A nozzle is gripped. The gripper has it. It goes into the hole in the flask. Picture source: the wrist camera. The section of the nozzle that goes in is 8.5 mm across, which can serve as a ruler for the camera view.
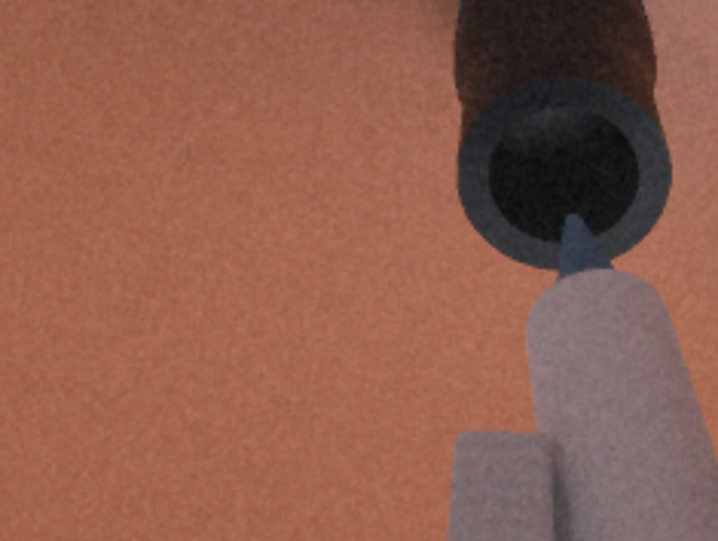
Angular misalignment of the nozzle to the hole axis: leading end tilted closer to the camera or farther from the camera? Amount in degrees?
3.0° closer
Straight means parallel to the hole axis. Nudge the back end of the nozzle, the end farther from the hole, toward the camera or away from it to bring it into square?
Toward the camera
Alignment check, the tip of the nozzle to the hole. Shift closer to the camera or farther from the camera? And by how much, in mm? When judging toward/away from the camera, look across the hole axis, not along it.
2.7 mm closer
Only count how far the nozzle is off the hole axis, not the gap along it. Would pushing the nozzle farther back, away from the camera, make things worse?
Yes
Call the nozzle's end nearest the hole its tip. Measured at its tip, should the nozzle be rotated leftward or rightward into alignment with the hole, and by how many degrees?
Rightward, 4.4°
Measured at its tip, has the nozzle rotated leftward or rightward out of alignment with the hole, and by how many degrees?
Leftward, 4.4°
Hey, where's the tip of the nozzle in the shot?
(573, 220)
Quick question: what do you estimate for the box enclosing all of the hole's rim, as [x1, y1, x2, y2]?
[488, 107, 639, 242]
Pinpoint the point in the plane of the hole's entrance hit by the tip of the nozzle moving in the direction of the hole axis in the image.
(571, 198)
